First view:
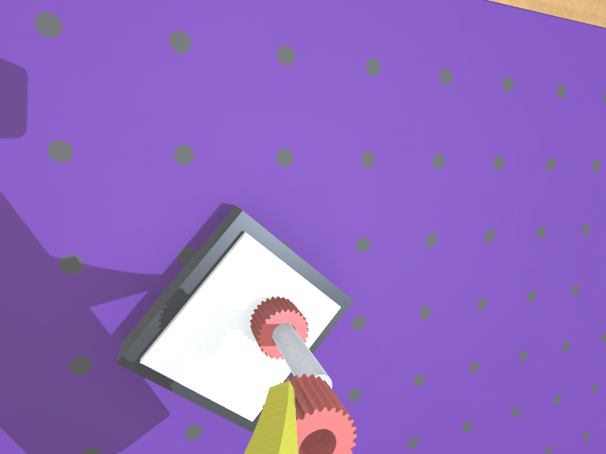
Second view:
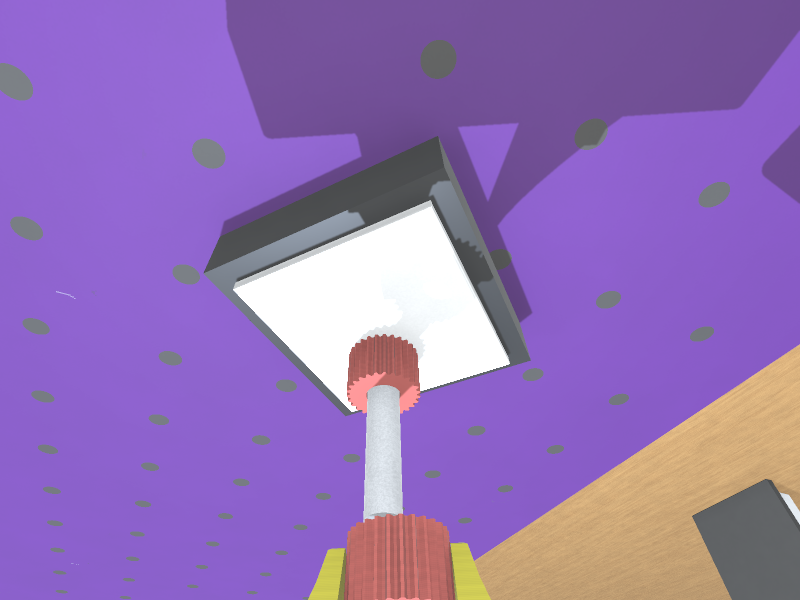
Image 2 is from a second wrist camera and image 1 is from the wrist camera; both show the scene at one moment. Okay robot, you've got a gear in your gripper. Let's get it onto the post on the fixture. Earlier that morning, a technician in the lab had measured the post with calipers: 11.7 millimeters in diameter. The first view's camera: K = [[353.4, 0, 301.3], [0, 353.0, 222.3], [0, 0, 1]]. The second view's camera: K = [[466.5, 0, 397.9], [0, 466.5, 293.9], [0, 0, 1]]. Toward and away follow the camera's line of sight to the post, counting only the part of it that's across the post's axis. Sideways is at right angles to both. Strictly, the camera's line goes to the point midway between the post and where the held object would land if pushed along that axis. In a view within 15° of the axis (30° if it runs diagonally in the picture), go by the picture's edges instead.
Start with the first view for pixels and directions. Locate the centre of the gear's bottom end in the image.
(298, 408)
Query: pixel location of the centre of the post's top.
(318, 388)
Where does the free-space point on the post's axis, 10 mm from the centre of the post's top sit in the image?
(329, 405)
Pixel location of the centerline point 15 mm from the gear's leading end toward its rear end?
(314, 440)
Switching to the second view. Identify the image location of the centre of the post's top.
(383, 521)
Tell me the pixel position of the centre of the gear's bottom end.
(398, 534)
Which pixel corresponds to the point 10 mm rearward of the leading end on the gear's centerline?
(399, 576)
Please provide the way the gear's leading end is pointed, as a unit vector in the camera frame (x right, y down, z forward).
[-0.02, -0.67, 0.74]
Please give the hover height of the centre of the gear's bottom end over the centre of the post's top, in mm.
8 mm
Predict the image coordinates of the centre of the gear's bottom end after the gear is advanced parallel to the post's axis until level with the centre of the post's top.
(397, 505)
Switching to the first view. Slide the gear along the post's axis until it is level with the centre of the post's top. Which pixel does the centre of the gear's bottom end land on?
(291, 395)
